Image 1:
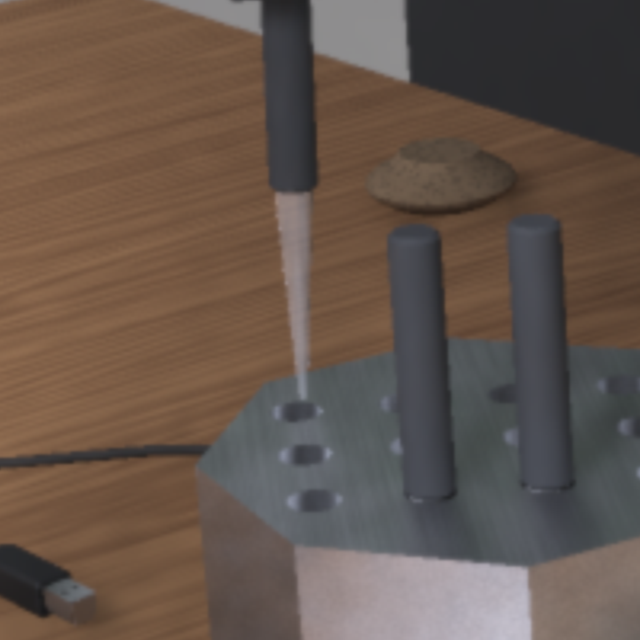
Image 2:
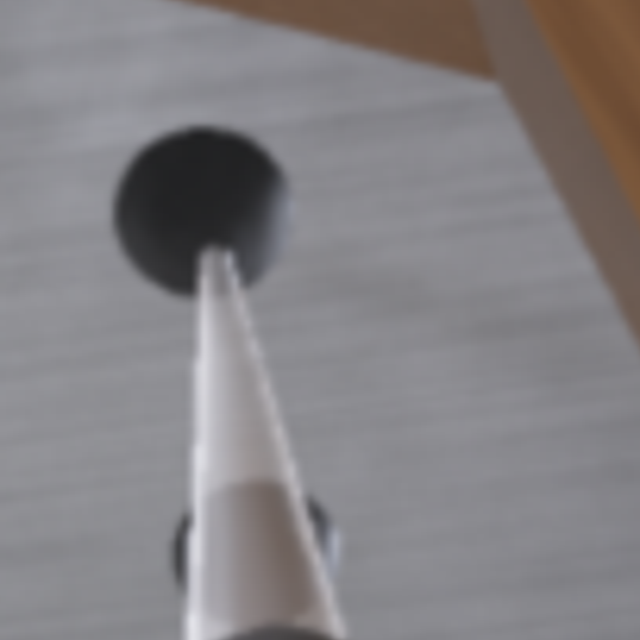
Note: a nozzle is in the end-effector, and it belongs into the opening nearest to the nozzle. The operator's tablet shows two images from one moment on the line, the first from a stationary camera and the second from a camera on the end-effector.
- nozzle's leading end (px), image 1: (303, 398)
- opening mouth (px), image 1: (295, 411)
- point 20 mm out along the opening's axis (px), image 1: (289, 330)
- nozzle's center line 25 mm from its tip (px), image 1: (298, 295)
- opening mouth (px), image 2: (203, 214)
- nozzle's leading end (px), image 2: (216, 260)
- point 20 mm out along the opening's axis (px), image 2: (217, 352)
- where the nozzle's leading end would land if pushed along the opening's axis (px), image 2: (214, 241)
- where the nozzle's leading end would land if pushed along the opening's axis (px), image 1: (304, 410)
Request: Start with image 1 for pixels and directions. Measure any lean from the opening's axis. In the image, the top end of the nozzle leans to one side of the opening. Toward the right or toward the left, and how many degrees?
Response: Toward the right, 2°
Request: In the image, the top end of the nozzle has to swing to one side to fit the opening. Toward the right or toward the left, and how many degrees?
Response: Toward the left, 2°
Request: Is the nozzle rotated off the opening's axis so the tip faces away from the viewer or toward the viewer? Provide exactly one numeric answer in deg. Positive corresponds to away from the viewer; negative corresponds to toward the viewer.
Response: -1
